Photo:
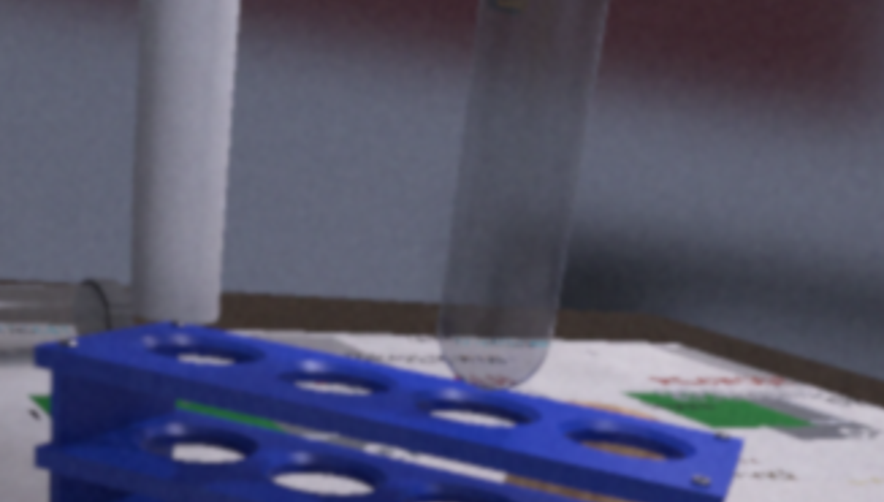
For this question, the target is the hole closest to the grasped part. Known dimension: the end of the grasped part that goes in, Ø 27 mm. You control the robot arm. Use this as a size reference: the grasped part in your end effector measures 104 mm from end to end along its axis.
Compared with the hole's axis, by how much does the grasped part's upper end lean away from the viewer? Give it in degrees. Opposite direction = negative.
0

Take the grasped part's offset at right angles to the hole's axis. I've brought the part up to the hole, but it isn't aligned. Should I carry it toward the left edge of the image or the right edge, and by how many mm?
The left edge, 2.2 mm

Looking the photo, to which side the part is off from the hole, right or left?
Right

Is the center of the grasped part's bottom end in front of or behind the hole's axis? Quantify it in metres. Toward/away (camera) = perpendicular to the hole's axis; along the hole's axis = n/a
Unclear from this view: somewhere between 0.0060 m in front and 0.0070 m behind. I'd look again from closer, or from another side.
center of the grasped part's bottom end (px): [486, 388]
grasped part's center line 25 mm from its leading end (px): [502, 282]
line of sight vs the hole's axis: 77°

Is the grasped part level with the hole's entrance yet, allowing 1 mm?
no
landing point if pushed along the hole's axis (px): [483, 410]
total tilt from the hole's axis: 0°
